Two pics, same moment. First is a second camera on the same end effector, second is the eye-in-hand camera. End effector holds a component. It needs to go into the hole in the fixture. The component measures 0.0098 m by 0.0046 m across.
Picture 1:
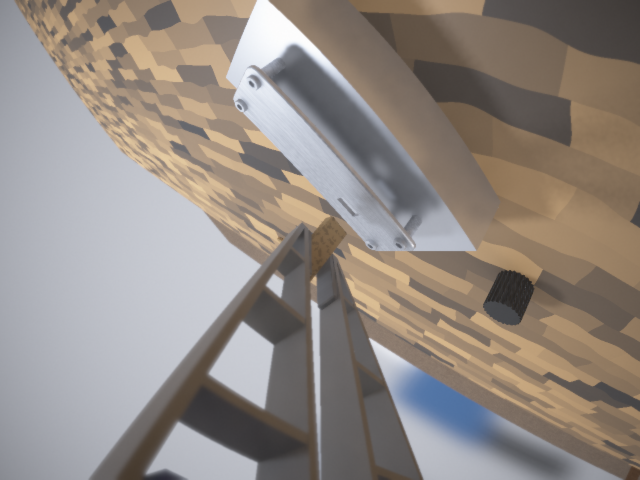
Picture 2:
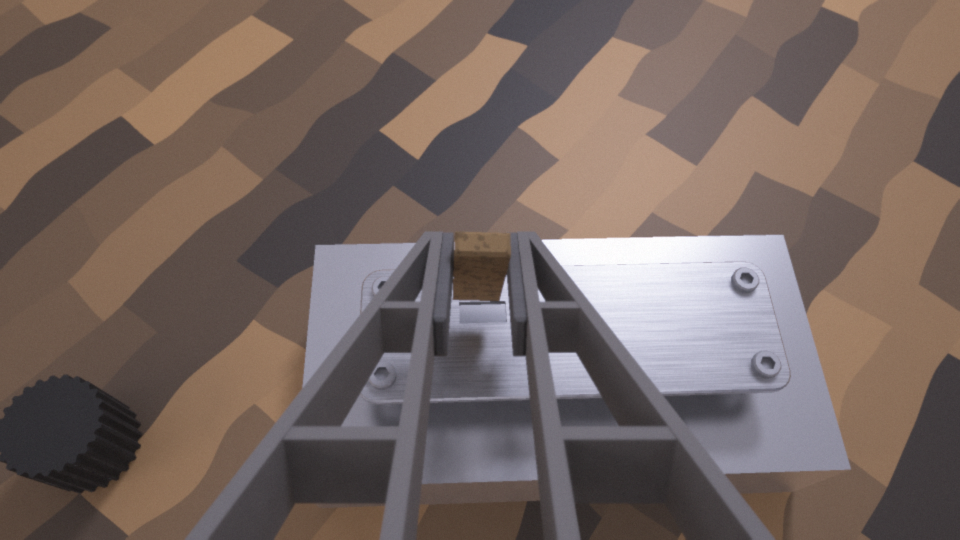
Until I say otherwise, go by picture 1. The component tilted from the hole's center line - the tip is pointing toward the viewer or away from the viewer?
away

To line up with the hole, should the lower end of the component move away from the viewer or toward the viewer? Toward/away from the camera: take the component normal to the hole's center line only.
toward

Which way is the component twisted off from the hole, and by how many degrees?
Clockwise, 2°

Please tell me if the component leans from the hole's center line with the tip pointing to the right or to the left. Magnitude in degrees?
1° left

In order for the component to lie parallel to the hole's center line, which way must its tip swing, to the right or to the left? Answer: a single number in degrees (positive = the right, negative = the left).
1

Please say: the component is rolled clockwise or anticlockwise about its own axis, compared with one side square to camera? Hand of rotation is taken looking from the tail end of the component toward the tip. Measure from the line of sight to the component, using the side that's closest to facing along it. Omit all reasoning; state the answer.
clockwise
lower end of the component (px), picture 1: (337, 224)
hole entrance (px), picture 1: (348, 207)
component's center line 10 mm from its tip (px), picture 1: (323, 242)
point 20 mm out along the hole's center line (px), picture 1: (318, 242)
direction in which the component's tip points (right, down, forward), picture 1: [0.57, -0.70, 0.44]
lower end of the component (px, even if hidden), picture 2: (476, 291)
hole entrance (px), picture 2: (482, 312)
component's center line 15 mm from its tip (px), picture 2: (479, 266)
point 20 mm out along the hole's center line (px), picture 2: (485, 270)
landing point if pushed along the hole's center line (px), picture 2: (475, 308)
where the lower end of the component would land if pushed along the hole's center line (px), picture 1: (349, 210)
